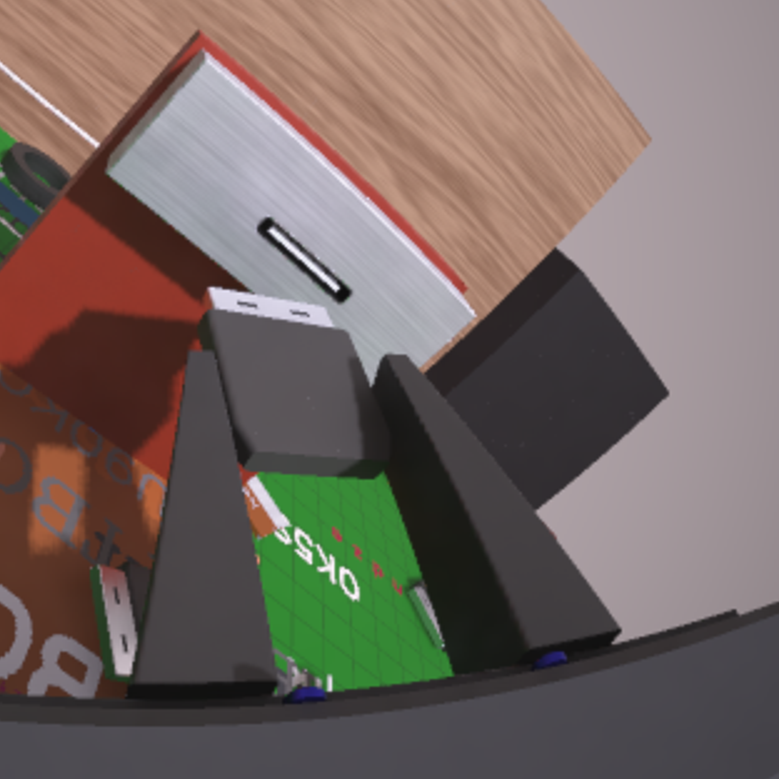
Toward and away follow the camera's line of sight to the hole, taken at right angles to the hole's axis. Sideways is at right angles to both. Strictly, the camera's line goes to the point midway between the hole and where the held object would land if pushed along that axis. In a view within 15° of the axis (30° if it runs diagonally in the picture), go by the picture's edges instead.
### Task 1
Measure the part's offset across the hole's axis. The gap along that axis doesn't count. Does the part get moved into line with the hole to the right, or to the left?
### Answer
right
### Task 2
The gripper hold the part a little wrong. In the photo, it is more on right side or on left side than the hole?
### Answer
Left side
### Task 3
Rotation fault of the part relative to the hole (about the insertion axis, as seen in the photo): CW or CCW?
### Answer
CCW
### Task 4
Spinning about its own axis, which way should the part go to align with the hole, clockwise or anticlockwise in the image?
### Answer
It should go clockwise.
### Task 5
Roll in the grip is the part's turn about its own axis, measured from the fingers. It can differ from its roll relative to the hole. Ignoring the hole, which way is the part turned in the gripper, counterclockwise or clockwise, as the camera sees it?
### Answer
It's turned clockwise in the gripper.
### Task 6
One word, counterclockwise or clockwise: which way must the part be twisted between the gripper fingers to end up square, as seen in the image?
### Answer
counterclockwise
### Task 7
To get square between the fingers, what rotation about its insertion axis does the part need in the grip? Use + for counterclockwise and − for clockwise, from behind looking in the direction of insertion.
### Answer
13°
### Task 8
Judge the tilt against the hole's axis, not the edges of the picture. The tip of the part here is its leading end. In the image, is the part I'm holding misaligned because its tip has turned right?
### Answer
No
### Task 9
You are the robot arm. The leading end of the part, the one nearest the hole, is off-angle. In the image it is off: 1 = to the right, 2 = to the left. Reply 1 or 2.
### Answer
2
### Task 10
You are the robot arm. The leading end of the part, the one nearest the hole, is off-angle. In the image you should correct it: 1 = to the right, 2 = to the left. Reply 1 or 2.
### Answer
1
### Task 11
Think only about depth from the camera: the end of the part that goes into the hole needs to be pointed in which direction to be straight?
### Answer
Away from the camera
